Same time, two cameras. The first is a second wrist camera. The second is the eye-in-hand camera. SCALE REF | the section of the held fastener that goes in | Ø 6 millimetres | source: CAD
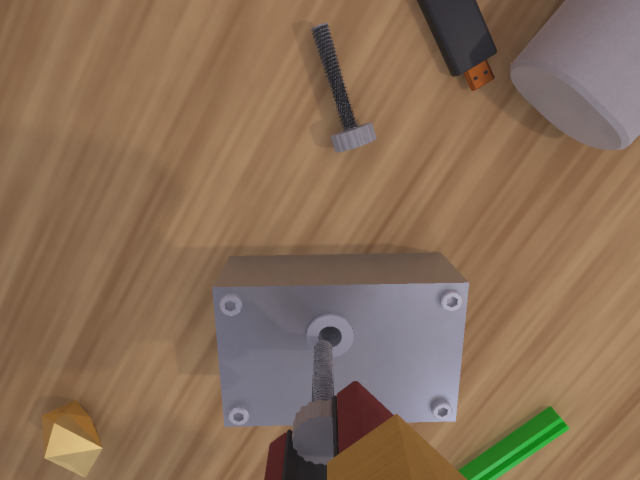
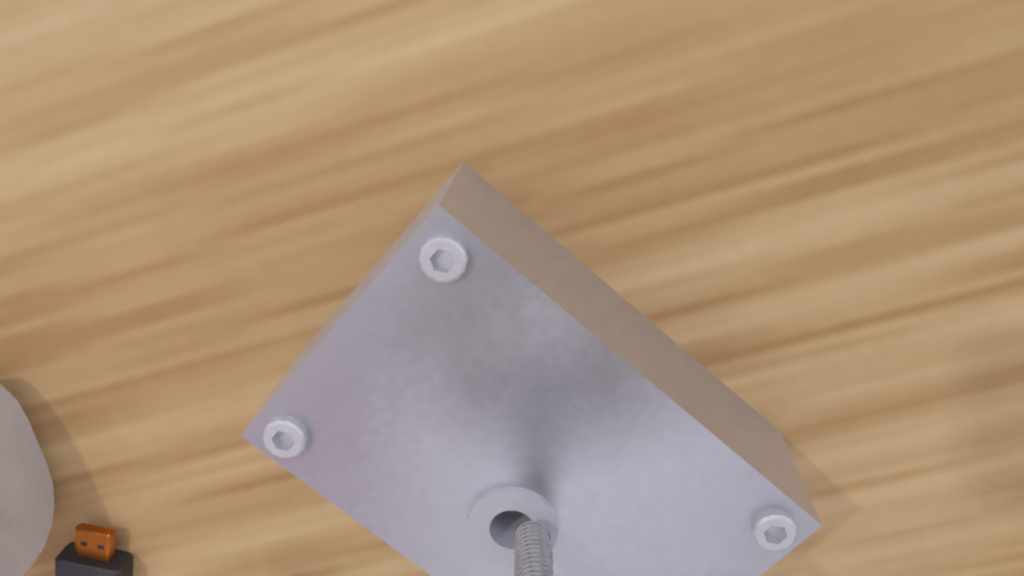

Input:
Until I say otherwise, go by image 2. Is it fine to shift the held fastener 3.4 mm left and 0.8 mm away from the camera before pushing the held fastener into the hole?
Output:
No. Tilt the held fastener's tail end 3.2° left, pivoting on its tip. Then make that move, and push it straight in.
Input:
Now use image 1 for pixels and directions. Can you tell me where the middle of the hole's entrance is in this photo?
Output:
(330, 337)
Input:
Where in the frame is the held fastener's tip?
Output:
(323, 347)
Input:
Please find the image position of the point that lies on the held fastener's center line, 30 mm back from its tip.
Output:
(322, 416)
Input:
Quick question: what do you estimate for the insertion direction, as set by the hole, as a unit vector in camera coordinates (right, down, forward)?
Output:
[-0.02, -0.29, 0.96]
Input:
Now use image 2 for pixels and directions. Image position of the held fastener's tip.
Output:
(533, 535)
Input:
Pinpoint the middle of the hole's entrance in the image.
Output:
(512, 529)
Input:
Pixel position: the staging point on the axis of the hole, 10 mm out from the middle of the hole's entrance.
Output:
(507, 570)
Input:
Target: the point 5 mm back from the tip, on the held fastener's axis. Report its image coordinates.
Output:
(533, 555)
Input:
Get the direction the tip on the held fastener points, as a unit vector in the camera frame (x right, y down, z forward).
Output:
[0.01, -0.33, 0.94]
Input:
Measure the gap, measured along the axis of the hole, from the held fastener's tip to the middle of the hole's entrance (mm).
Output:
2.0 mm
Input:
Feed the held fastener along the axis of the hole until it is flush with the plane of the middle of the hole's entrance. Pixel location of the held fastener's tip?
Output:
(533, 528)
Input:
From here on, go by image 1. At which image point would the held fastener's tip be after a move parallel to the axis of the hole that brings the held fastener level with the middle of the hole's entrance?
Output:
(322, 344)
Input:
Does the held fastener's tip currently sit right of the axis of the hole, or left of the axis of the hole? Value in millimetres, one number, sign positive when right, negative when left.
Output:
-2.4
